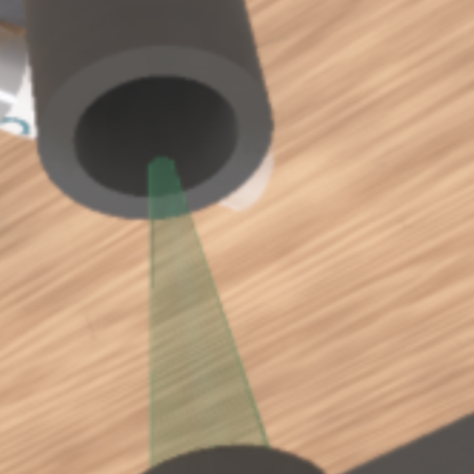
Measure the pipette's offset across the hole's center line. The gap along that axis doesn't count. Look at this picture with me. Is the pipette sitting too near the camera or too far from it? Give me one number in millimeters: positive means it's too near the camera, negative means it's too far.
+1 mm
